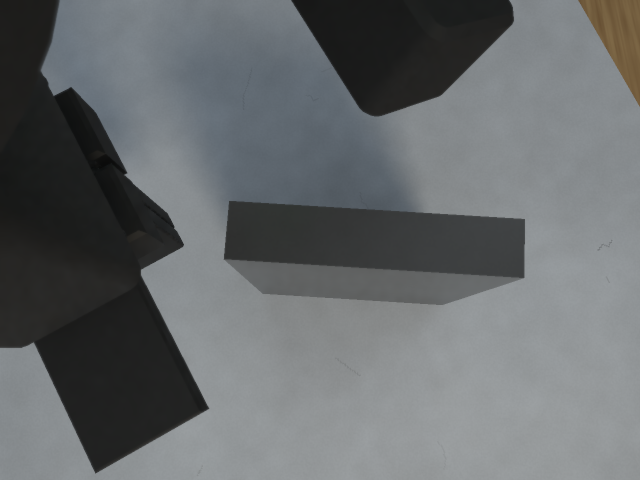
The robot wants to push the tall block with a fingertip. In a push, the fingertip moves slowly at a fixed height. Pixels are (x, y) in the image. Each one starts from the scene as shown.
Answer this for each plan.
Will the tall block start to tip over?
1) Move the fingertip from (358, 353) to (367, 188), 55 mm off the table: Yes.
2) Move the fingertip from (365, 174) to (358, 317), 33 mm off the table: Yes.
